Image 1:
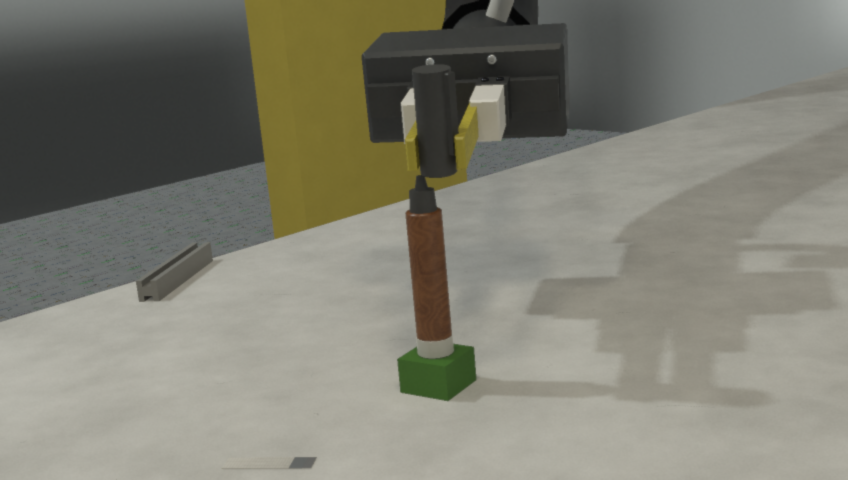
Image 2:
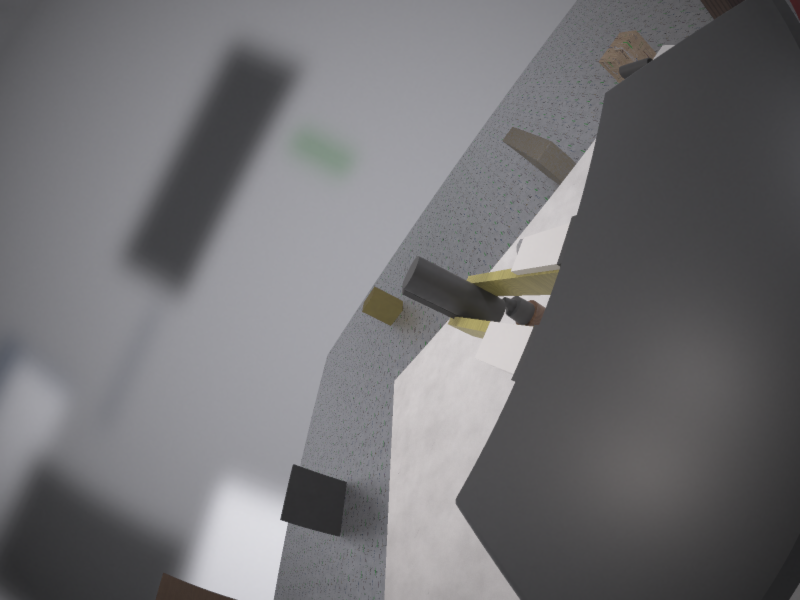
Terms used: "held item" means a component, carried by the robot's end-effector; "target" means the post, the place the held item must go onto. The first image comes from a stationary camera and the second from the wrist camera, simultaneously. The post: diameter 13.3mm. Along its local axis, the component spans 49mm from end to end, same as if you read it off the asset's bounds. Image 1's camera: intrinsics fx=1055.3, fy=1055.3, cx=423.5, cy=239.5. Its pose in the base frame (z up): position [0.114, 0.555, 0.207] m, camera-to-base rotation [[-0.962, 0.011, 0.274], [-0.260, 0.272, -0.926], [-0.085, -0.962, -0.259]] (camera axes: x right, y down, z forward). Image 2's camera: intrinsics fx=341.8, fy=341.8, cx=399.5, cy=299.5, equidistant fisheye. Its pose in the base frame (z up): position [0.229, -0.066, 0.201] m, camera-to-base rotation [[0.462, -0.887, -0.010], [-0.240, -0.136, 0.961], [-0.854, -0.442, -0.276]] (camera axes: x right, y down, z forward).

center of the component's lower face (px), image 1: [439, 172]
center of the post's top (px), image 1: [420, 175]
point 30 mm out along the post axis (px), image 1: [414, 112]
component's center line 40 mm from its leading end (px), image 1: [432, 89]
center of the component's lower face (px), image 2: [495, 314]
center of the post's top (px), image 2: [503, 300]
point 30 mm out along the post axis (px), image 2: [458, 272]
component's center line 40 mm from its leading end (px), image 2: [427, 280]
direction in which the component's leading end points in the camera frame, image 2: [0.89, 0.42, 0.17]
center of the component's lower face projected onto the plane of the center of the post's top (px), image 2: [497, 315]
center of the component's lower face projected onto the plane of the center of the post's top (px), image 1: [439, 174]

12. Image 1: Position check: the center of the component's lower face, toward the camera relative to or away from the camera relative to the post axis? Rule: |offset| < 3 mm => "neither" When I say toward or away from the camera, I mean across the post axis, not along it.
neither

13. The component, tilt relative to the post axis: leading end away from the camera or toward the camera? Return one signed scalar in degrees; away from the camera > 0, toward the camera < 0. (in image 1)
+7
